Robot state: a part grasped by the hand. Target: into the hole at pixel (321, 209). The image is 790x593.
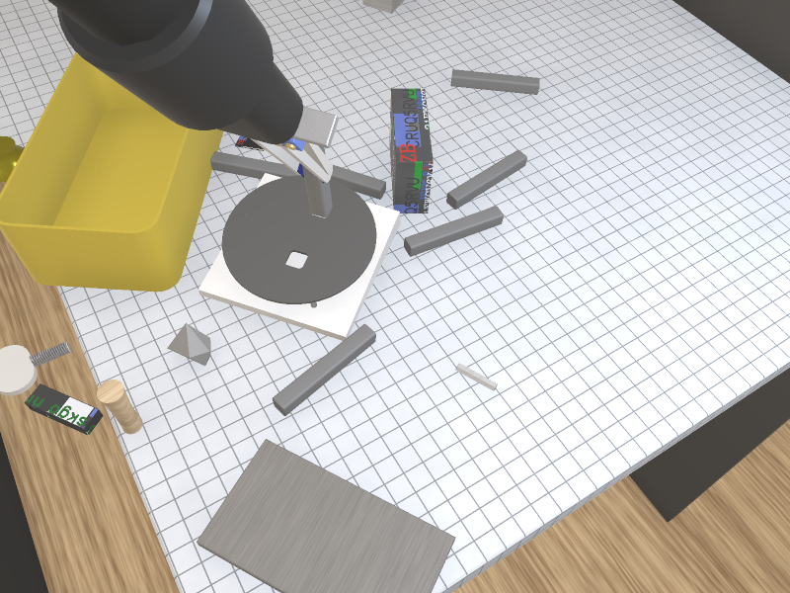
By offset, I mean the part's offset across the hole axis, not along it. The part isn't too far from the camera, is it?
No, it isn't.
